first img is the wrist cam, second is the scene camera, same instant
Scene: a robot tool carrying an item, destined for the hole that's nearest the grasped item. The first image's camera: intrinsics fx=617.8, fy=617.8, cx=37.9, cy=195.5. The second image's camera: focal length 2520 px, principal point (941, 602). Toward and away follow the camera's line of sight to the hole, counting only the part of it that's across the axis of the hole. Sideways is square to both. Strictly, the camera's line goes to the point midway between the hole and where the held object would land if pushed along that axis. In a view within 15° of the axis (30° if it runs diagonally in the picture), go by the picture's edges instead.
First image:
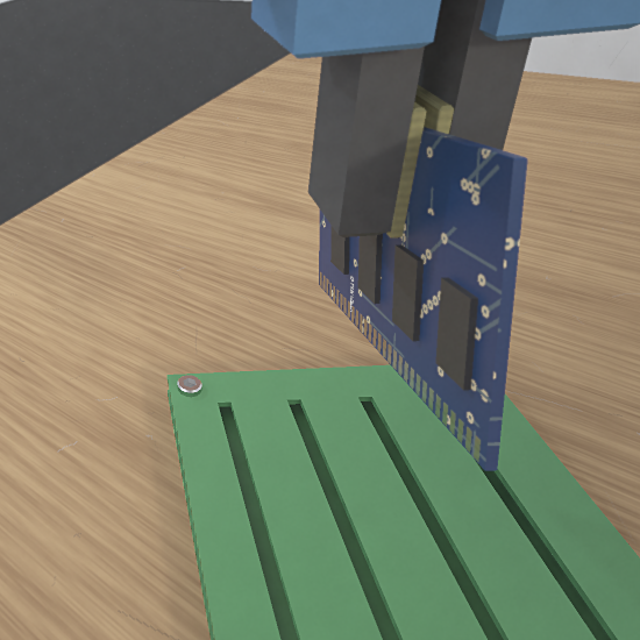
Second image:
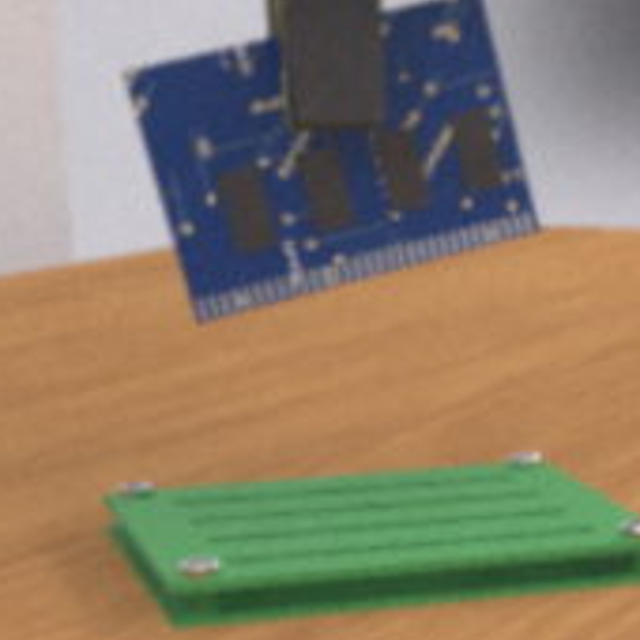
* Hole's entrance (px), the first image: (340, 512)
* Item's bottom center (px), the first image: (384, 354)
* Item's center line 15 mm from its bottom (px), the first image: (387, 279)
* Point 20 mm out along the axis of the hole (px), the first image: (351, 449)
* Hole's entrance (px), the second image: (391, 525)
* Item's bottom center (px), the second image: (372, 276)
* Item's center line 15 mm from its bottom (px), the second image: (350, 194)
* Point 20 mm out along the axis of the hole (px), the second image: (386, 416)
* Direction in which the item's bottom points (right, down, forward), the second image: [0.19, 0.92, 0.33]
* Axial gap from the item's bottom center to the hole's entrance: 45.0 mm
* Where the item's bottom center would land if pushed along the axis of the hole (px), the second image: (384, 522)
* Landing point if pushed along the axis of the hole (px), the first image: (353, 509)
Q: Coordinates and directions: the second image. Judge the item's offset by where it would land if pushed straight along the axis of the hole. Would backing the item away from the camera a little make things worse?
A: Yes
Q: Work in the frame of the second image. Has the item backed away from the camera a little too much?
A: Yes
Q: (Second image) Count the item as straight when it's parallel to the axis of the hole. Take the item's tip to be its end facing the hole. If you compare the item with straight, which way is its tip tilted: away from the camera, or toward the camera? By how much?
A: Away from the camera, 3 degrees
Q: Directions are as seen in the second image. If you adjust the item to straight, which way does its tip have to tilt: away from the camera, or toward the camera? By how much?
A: Toward the camera, 3 degrees
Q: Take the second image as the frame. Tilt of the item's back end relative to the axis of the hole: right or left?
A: Left
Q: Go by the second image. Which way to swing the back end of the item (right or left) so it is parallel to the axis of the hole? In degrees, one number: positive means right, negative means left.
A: 12
